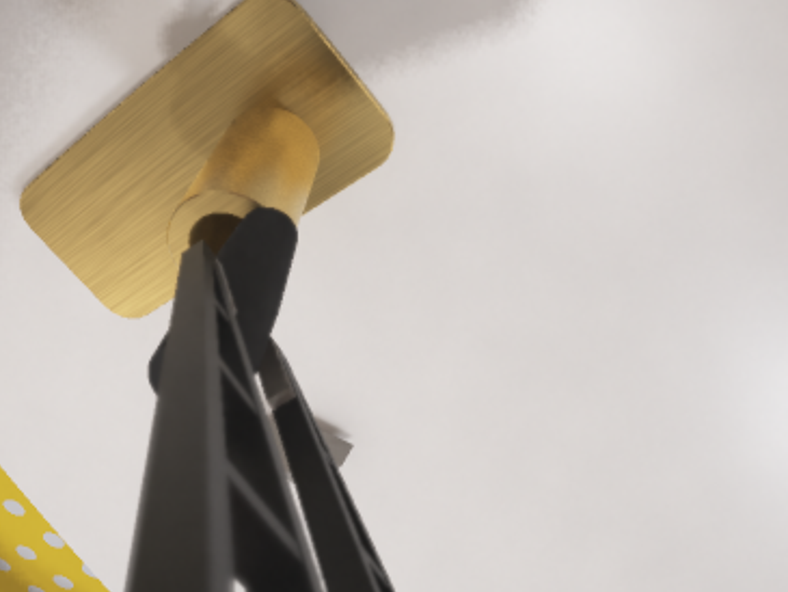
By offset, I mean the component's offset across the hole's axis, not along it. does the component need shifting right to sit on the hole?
no
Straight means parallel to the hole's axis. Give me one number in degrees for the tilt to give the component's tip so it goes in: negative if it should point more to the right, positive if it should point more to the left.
+2°
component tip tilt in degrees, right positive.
2
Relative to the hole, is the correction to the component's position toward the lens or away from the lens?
Away from the lens
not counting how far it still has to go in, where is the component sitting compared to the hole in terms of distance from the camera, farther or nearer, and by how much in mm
nearer, 9 mm
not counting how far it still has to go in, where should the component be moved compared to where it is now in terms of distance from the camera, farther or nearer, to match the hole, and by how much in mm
farther, 9 mm
